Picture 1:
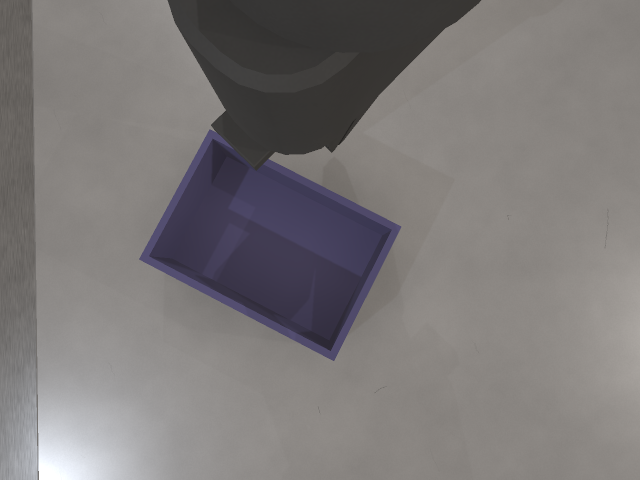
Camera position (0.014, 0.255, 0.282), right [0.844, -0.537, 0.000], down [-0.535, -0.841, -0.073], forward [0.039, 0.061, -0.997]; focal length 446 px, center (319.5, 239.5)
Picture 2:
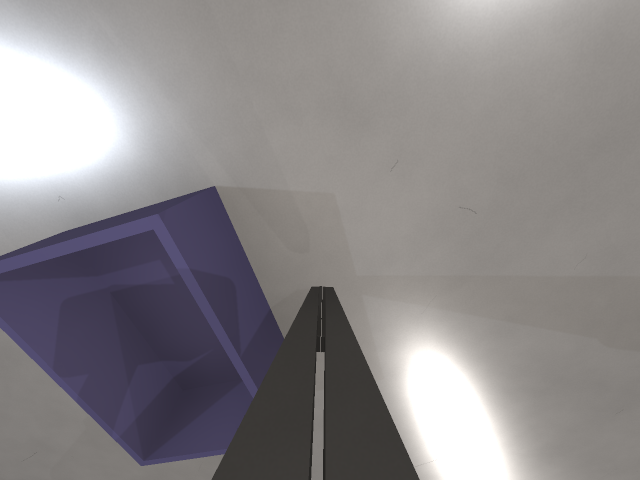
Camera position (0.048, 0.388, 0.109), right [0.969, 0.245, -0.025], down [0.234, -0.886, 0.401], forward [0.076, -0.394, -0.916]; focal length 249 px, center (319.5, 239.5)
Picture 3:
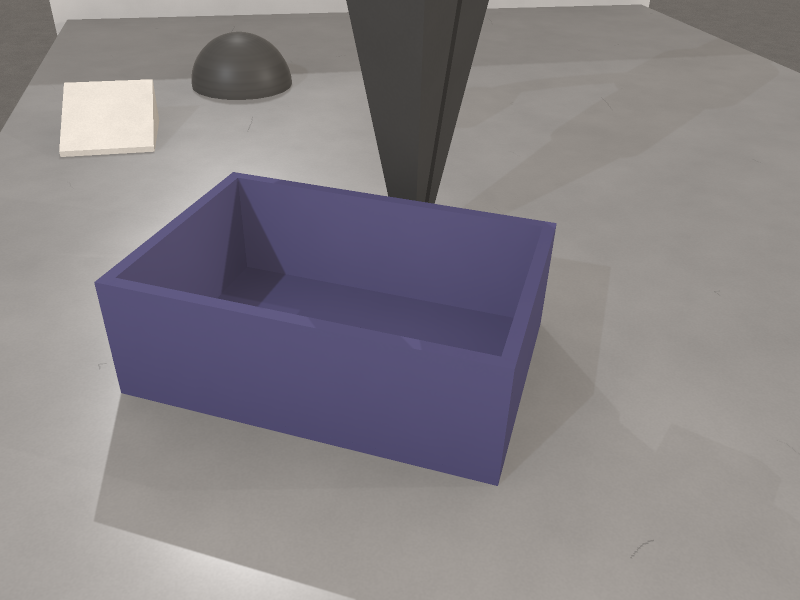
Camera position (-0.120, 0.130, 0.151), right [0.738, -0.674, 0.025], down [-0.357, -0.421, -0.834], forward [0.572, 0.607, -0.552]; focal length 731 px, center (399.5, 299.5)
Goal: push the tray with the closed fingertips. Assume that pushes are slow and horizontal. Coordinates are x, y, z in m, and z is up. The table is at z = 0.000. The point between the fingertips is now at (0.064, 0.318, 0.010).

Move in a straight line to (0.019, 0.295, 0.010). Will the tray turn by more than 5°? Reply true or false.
false
